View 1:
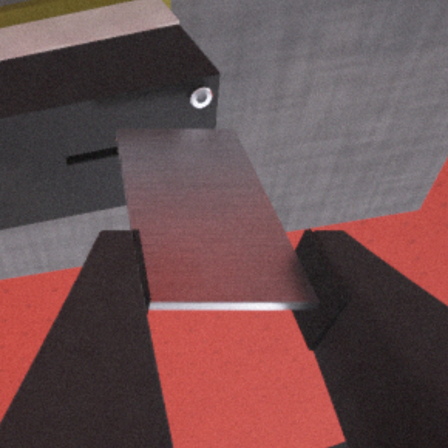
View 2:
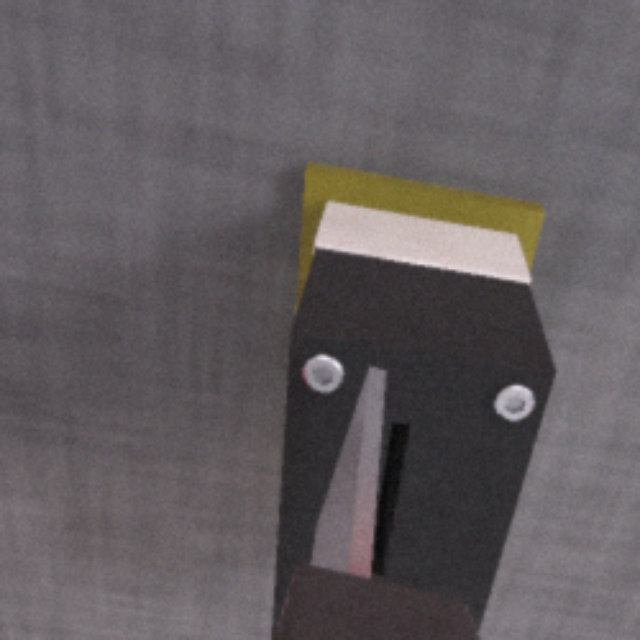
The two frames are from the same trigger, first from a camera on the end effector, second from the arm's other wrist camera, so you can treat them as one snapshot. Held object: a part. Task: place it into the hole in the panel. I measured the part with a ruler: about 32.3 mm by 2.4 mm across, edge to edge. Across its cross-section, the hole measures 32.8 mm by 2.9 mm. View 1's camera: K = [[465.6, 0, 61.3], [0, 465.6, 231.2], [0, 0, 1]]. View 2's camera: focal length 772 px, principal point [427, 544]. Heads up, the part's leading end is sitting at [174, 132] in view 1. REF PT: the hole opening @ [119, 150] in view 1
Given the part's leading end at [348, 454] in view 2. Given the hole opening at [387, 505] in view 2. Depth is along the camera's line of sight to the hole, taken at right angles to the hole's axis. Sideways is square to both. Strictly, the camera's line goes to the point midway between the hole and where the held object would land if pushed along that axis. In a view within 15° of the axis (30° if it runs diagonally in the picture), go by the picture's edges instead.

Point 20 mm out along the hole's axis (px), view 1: [134, 191]
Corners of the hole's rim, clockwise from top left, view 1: [65, 157], [173, 135], [173, 143], [67, 165]
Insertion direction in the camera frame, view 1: [-0.11, -0.68, 0.73]
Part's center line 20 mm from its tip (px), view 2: [337, 547]
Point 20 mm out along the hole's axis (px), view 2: [383, 582]
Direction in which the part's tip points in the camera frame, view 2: [0.00, -0.71, 0.70]
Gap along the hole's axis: 8 mm
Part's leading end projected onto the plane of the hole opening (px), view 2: [351, 428]
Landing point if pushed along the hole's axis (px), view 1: [166, 118]

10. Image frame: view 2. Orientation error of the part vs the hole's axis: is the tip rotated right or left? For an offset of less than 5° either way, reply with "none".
none

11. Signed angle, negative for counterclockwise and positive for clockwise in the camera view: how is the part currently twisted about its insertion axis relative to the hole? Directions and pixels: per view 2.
9°

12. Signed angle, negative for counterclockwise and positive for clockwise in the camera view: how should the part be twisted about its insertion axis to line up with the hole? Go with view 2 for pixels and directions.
-9°

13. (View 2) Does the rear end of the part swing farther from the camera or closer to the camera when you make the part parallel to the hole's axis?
Closer

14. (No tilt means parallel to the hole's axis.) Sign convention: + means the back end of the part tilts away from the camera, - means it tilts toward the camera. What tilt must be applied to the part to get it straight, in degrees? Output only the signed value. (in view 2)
-7

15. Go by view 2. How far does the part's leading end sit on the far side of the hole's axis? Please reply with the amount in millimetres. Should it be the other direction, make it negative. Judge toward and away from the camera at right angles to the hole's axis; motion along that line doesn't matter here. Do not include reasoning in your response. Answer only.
-15

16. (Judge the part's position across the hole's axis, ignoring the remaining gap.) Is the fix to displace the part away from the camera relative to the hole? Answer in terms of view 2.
Yes

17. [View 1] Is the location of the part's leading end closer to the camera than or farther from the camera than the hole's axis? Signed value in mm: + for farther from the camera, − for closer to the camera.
-3

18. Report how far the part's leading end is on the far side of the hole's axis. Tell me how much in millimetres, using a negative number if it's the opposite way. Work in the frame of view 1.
-3

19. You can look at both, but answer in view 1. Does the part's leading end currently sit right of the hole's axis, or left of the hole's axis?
Right

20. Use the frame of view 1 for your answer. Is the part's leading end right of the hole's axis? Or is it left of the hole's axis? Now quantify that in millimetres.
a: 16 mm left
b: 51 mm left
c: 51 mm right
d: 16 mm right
d
